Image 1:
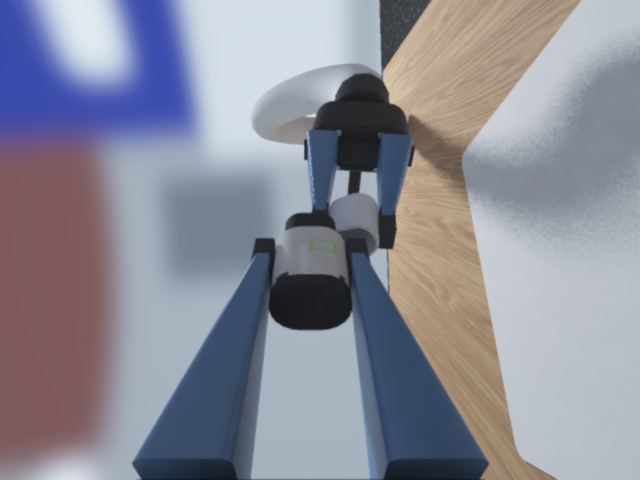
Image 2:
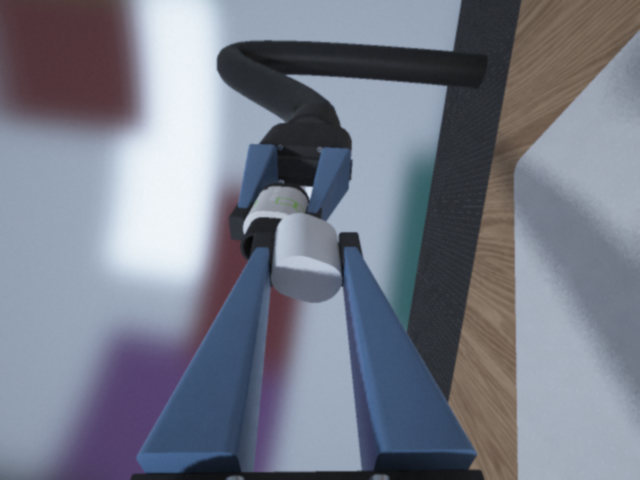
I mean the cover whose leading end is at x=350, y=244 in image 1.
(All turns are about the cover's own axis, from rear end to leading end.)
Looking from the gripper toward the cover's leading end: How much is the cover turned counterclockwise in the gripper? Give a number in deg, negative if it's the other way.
-24.7
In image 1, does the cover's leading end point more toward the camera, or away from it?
Toward
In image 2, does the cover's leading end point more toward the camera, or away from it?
Away
